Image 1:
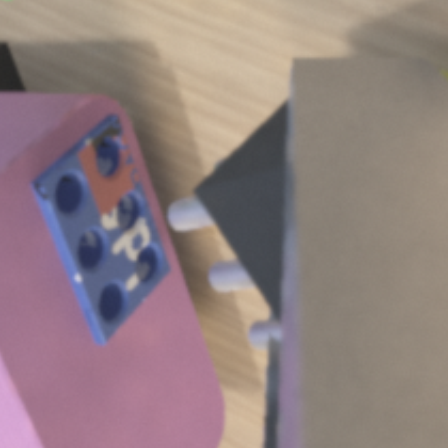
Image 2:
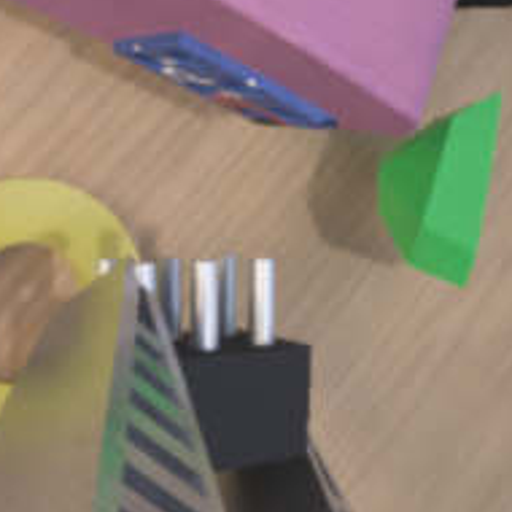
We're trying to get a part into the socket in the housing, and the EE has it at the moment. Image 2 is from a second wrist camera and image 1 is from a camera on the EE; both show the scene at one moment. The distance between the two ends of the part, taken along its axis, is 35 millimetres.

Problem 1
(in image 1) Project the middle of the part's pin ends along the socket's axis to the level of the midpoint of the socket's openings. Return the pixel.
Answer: (95, 235)
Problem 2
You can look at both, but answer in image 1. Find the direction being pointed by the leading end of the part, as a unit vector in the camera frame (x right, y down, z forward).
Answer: [-0.59, 0.14, 0.79]
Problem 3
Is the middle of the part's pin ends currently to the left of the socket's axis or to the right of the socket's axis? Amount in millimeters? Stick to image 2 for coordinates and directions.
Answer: Right, 3.9 mm
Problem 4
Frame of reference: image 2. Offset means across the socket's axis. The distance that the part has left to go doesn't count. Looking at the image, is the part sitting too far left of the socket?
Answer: No
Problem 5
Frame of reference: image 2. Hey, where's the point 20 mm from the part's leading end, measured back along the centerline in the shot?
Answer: (185, 372)
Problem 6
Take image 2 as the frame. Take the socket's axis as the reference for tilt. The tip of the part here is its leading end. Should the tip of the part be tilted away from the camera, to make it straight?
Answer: Yes
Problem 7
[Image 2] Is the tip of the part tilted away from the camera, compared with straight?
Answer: No
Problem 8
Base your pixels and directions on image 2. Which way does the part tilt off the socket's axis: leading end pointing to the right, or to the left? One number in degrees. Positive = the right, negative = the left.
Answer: -20
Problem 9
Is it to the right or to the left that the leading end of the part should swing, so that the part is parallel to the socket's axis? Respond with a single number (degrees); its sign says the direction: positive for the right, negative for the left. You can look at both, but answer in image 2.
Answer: 20
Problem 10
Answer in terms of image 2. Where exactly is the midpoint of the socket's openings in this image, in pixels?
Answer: (222, 89)
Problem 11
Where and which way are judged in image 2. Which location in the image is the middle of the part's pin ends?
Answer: (185, 259)
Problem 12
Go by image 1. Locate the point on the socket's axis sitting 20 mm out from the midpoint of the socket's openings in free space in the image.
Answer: (202, 241)
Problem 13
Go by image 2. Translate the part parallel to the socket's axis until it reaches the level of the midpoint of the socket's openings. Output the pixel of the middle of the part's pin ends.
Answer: (244, 94)
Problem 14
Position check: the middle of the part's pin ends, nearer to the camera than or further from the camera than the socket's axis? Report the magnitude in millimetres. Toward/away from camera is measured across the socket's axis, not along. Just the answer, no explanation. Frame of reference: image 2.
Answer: Nearer, 2.6 mm
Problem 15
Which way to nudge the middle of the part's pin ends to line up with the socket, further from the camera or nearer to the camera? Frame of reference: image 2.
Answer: Further
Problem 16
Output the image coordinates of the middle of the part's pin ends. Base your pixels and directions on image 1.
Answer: (241, 253)
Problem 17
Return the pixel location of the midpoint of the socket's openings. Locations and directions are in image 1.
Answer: (112, 230)
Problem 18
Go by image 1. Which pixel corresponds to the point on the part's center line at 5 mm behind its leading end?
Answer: (262, 250)
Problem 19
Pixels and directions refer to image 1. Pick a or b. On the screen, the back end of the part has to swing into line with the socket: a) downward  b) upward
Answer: a
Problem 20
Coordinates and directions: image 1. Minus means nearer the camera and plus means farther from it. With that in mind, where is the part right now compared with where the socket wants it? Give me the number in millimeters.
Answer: -4.5 mm
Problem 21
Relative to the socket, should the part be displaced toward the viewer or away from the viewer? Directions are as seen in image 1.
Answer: Away from the viewer
